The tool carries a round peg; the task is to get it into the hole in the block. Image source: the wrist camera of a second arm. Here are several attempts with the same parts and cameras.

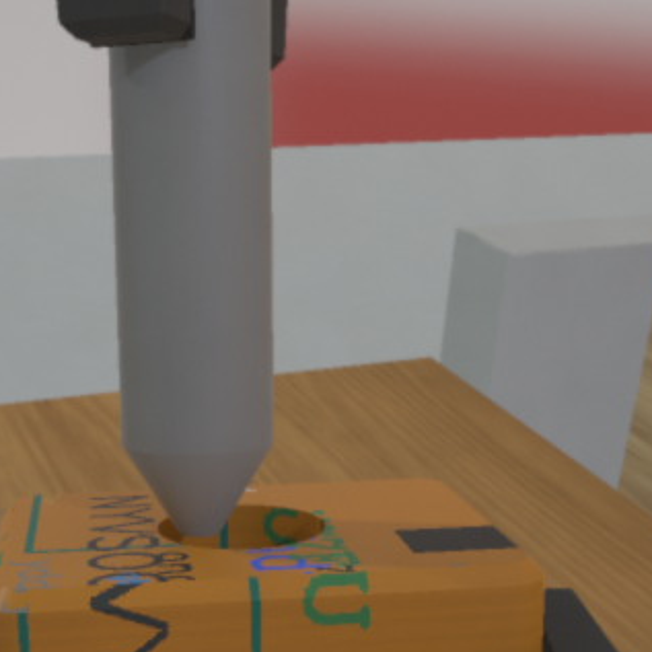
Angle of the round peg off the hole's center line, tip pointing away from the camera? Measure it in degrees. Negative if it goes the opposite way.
-3
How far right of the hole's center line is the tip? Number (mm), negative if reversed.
-4.6
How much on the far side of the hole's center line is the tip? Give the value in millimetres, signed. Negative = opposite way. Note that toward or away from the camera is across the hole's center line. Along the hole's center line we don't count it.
-3.4
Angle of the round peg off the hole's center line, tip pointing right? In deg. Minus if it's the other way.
0
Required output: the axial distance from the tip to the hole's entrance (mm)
0.3 mm

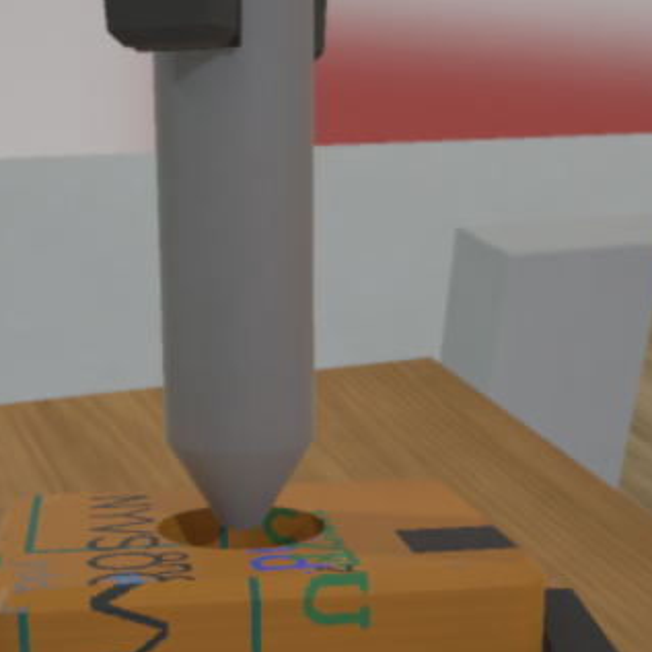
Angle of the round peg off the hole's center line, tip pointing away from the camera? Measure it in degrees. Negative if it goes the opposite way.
0
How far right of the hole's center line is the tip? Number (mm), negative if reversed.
0.0
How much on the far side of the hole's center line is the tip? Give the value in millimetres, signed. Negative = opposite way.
0.0
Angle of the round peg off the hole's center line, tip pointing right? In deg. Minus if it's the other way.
0
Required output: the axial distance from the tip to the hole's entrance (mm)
0.2 mm

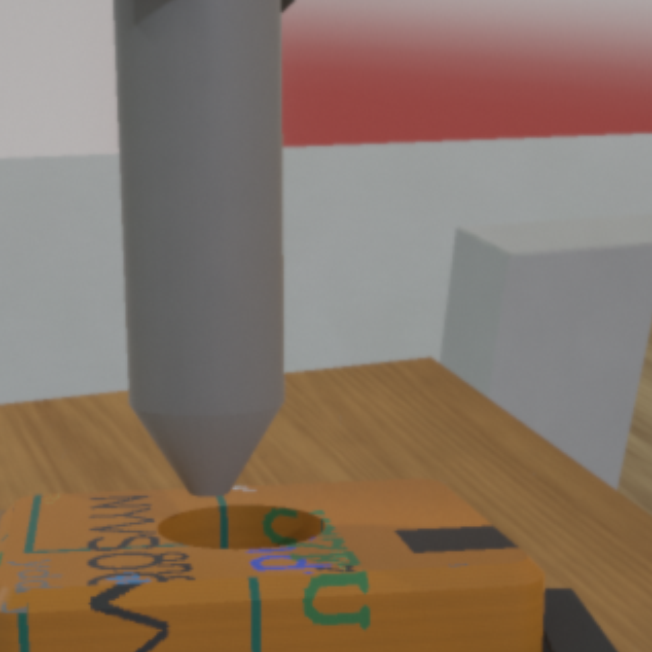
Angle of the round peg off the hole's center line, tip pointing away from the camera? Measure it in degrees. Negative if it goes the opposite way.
0
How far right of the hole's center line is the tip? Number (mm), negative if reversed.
-3.4
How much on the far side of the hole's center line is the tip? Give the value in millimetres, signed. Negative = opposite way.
-4.2
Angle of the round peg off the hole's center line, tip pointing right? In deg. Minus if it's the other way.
0
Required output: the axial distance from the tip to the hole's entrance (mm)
5.0 mm

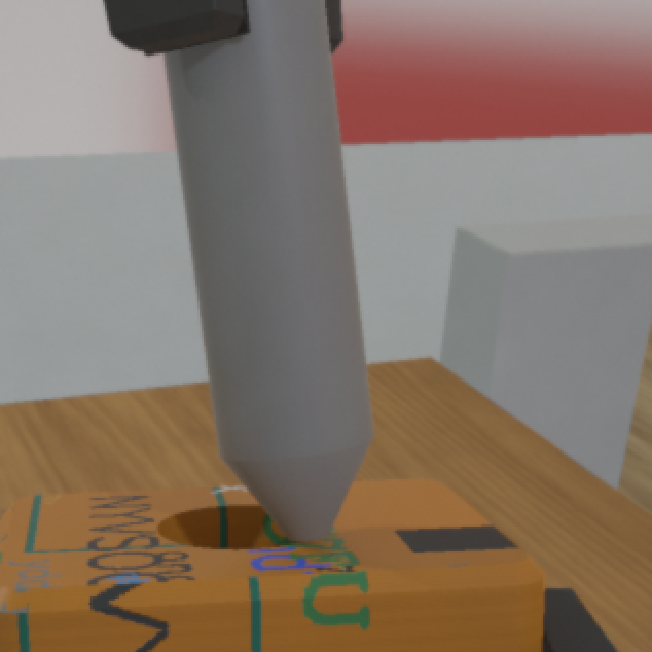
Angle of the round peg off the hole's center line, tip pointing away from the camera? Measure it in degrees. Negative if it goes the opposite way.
-3
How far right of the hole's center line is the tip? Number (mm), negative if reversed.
7.3
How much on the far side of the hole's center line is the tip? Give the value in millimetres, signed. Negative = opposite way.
-6.9
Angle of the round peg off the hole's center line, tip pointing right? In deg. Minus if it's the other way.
7
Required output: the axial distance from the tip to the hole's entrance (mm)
0.7 mm

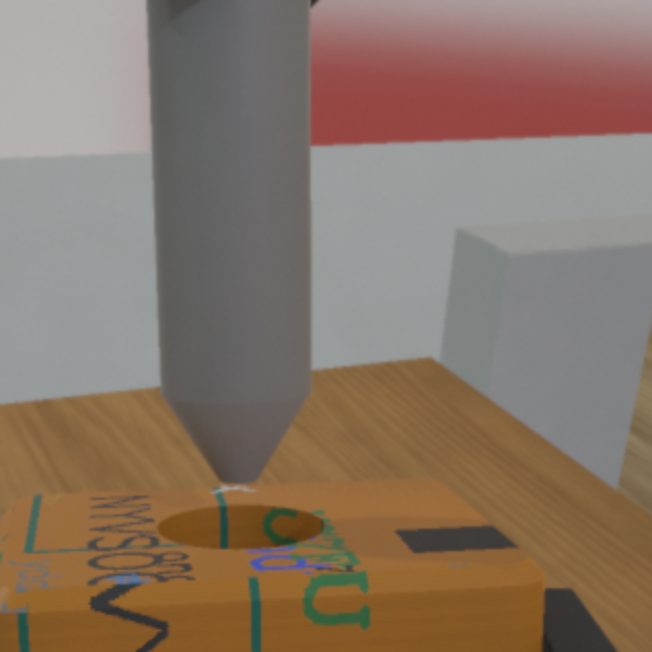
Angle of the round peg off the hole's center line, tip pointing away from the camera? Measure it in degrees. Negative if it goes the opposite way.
0
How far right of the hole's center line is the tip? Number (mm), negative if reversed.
-0.3
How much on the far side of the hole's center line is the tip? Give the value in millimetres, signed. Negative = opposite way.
-0.7
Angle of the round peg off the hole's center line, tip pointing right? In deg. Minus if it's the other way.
0
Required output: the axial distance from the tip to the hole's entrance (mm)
5.5 mm

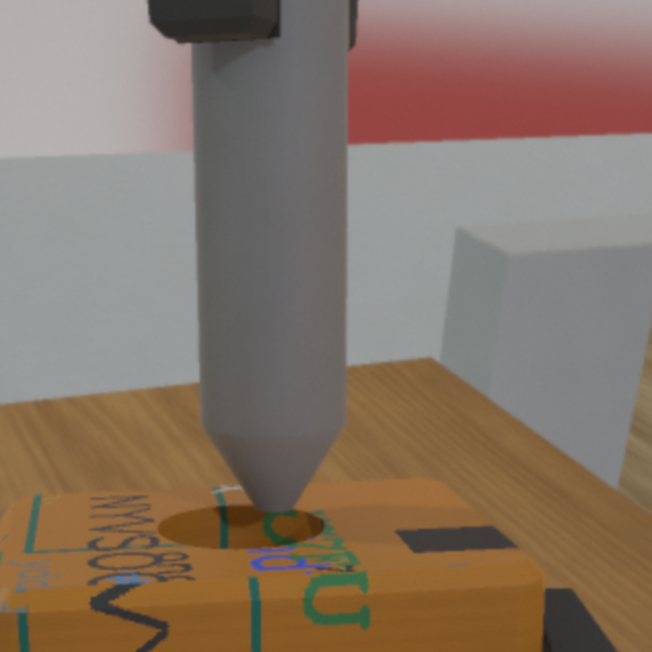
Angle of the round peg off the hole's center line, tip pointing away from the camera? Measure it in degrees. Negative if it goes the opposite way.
0
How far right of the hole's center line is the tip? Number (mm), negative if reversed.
3.7
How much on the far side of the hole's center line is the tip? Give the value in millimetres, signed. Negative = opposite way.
3.2
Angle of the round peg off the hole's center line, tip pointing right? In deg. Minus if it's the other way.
0
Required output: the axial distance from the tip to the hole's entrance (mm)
1.2 mm

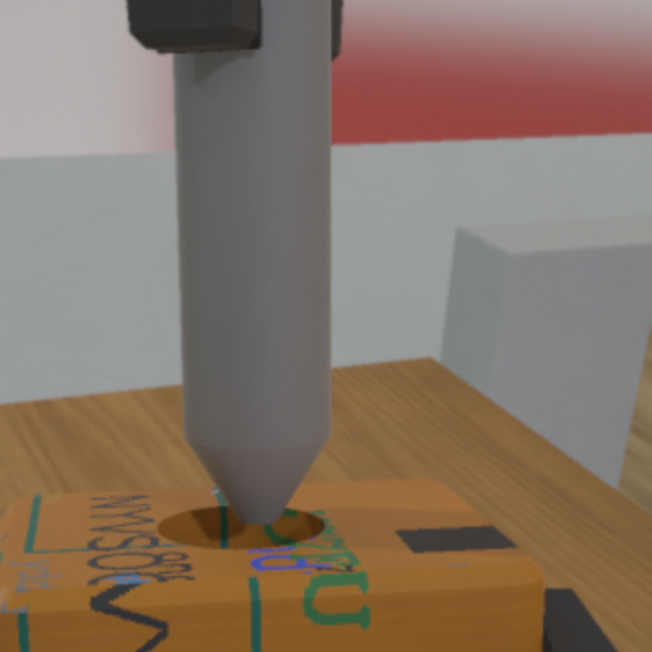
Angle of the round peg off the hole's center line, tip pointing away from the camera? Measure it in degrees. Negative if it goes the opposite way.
0
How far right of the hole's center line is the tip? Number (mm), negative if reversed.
1.9
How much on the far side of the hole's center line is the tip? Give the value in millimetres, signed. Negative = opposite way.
1.9
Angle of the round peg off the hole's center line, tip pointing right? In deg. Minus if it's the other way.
0
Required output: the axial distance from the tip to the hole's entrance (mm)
0.2 mm

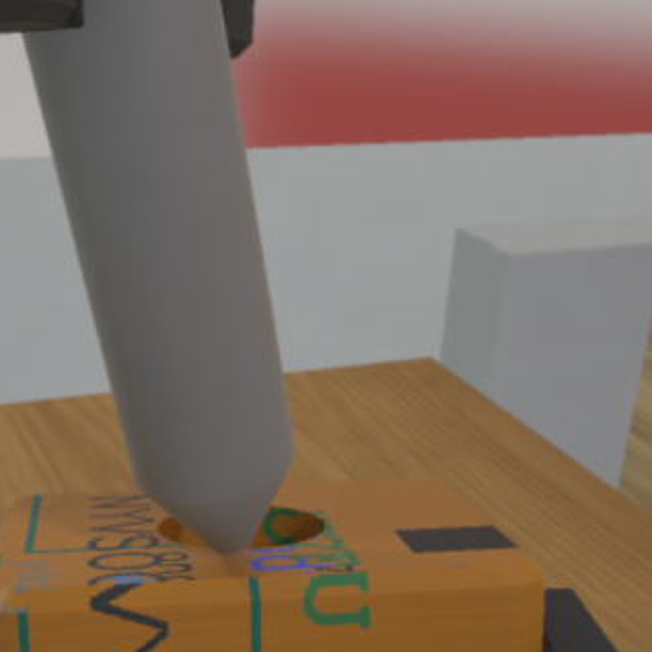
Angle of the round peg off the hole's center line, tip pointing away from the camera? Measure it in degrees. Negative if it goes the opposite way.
17
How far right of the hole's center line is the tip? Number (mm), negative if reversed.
-1.1
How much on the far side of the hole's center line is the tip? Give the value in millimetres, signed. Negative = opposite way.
-10.9
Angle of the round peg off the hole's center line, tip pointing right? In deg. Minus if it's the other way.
9
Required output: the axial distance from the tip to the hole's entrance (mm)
1.3 mm
